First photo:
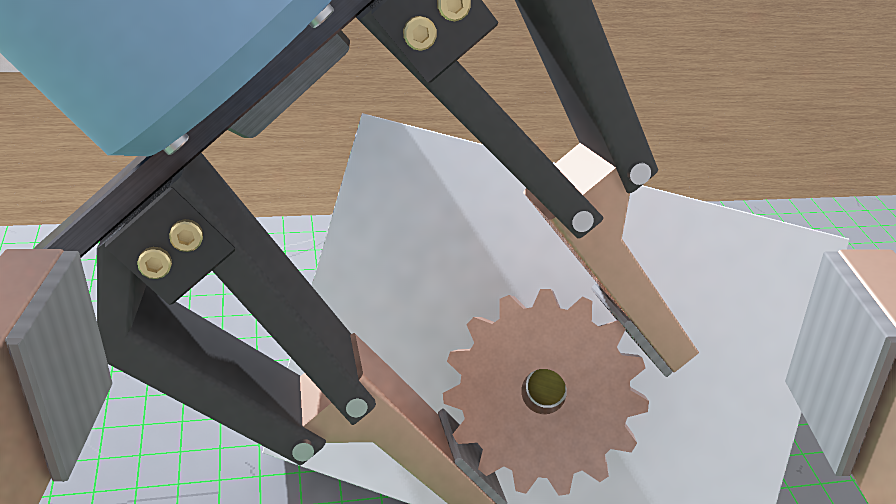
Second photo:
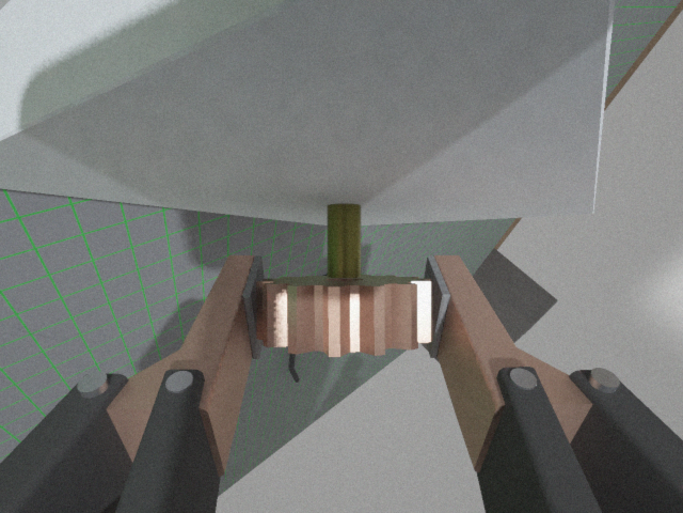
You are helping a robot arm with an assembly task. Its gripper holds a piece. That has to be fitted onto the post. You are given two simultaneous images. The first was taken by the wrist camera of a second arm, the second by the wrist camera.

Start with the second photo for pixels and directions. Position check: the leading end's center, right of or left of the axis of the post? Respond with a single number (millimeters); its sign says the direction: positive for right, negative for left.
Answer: 0

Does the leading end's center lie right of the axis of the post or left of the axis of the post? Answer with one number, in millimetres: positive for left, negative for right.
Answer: 0

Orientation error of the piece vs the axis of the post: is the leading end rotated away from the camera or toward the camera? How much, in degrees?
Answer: 0°

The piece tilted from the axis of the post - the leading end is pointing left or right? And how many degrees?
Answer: 0°

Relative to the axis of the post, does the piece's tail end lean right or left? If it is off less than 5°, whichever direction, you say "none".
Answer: none
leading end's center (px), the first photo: [547, 386]
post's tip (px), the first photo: [546, 386]
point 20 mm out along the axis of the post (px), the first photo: [541, 393]
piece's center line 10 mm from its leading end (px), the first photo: [545, 389]
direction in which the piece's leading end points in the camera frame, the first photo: [0.16, 0.08, 0.98]
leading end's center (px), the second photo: [344, 279]
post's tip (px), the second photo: [343, 276]
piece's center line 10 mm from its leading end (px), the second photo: [344, 315]
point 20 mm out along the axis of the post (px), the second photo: [344, 349]
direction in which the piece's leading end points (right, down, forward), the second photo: [-0.01, -1.00, -0.01]
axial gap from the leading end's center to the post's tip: 1 mm
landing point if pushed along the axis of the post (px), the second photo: [344, 276]
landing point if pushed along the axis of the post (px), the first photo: [547, 386]

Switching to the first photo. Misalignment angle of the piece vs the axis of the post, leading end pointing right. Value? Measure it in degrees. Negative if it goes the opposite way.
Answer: 0
